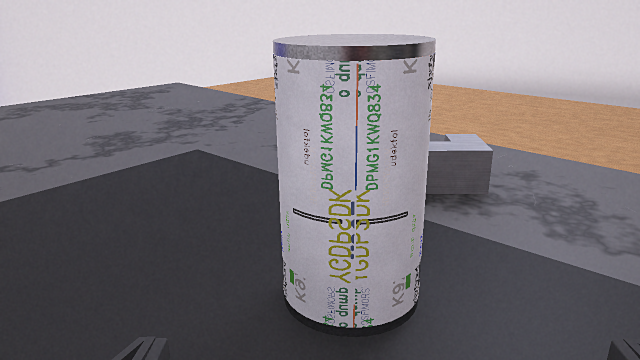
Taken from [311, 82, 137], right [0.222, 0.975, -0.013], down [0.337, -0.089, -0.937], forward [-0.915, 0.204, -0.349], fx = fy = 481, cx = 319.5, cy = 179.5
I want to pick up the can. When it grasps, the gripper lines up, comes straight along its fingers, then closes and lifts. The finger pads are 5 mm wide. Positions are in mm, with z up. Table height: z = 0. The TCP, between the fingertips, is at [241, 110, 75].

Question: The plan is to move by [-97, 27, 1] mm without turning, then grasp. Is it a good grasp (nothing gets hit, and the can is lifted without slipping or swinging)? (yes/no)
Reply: no

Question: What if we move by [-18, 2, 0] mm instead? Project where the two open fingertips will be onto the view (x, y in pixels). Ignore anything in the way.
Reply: [186, 293] and [555, 294]

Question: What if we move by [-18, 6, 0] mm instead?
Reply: [201, 290] and [567, 290]

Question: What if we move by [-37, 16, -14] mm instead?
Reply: [245, 292] and [544, 293]

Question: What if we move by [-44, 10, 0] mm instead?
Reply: [217, 237] and [515, 236]

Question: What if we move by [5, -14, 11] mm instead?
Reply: [71, 325] and [569, 327]

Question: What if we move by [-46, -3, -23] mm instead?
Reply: [178, 310] and [459, 311]
